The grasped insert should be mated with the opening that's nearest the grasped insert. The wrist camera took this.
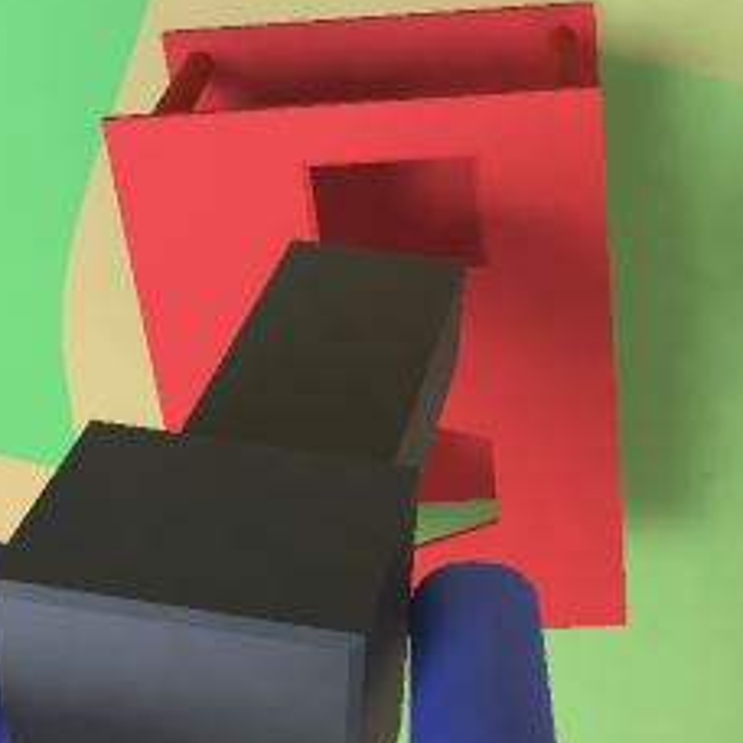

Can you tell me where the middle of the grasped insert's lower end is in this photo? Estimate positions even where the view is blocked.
[378, 298]

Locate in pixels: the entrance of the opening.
[395, 214]

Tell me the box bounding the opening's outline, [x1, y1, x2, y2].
[307, 158, 480, 269]

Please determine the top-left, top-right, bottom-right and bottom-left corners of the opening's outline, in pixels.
[307, 168], [471, 158], [480, 259], [322, 269]

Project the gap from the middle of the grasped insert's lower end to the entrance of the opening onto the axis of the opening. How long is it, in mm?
30.3 mm

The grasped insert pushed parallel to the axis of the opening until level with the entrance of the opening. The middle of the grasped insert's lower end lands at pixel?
[397, 207]

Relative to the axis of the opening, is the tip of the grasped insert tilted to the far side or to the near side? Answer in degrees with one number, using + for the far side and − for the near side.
-2

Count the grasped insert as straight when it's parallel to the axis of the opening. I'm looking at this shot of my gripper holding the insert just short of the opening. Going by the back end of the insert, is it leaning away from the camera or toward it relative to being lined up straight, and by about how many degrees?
Away from the camera, 2°

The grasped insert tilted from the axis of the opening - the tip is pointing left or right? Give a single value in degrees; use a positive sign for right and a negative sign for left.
6

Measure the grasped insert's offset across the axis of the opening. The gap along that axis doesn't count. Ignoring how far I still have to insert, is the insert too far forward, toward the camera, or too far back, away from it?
It's too far forward.

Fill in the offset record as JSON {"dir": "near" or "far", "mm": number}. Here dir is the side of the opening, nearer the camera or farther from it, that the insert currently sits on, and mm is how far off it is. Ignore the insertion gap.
{"dir": "near", "mm": 1.3}

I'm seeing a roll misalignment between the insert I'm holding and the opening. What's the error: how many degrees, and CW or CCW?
10° CW

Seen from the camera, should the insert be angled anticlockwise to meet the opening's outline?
Yes
